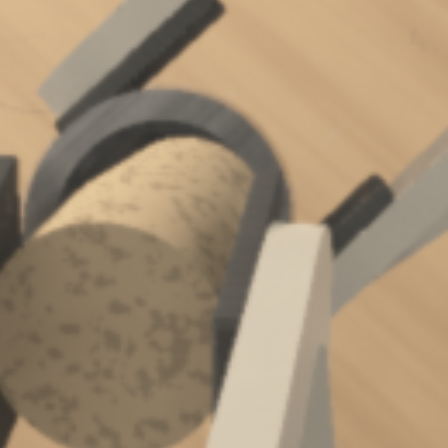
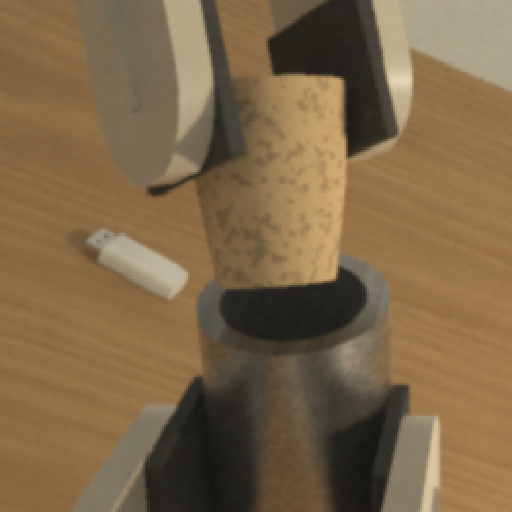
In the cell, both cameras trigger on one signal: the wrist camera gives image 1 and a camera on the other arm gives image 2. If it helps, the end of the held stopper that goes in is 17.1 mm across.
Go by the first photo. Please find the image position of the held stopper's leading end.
[190, 213]

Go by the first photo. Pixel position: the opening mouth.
[158, 223]

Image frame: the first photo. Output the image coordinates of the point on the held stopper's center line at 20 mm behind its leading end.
[118, 323]

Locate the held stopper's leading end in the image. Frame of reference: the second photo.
[277, 281]

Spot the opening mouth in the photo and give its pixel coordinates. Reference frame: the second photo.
[294, 298]

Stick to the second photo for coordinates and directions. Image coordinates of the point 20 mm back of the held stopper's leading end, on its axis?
[267, 109]

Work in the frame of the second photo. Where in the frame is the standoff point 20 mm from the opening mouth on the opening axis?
[284, 145]

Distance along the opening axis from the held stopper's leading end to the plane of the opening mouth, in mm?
4 mm

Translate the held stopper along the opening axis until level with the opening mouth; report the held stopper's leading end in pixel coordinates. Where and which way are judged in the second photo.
[279, 309]

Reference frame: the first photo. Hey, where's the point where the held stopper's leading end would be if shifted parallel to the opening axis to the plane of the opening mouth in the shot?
[189, 214]

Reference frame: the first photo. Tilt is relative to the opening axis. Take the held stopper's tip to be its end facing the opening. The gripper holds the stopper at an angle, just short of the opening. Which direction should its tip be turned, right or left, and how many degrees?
Left, 15 degrees

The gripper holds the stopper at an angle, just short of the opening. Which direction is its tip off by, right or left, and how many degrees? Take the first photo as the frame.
Right, 15 degrees

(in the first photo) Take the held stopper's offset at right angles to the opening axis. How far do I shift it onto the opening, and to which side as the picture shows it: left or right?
3 mm to the left

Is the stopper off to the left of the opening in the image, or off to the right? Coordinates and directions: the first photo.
It's off to the right.

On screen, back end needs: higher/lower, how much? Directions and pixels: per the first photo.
Higher, 23°

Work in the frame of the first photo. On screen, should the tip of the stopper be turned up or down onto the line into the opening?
down

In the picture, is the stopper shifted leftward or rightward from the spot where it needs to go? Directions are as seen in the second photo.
It's shifted leftward.

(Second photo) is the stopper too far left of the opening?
yes
